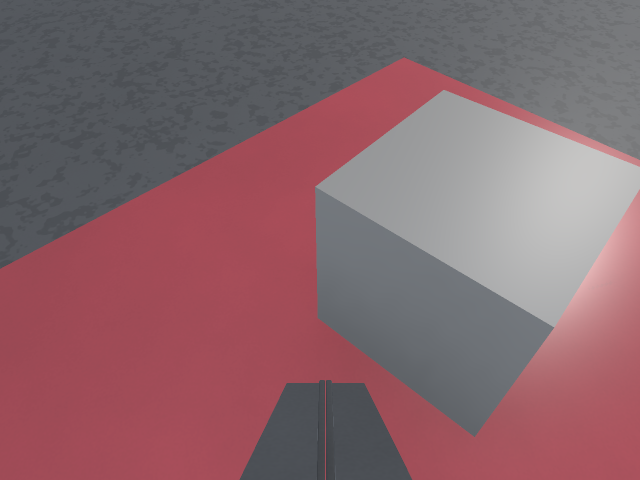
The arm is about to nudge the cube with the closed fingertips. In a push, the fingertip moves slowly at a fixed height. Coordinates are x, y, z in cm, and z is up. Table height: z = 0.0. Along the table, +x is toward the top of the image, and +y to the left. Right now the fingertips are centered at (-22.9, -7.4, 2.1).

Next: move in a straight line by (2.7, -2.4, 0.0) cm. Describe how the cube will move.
It slides along with almost no turn.

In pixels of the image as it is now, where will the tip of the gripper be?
(417, 312)
